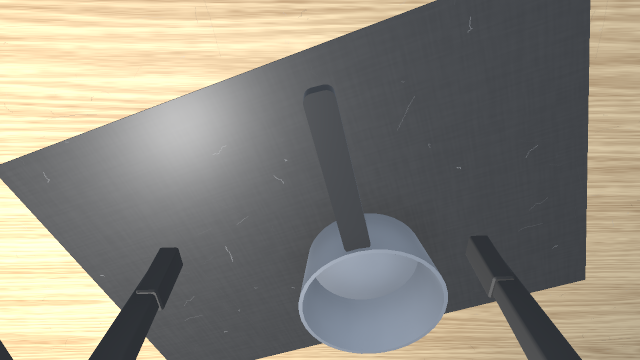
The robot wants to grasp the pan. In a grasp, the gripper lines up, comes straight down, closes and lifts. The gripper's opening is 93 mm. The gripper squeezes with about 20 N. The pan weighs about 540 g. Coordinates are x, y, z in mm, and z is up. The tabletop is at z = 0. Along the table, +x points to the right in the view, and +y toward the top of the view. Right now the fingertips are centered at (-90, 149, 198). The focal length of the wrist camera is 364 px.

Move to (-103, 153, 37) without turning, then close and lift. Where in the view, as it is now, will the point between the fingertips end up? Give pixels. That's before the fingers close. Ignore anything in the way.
(299, 93)

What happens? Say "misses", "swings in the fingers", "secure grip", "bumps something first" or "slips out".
swings in the fingers
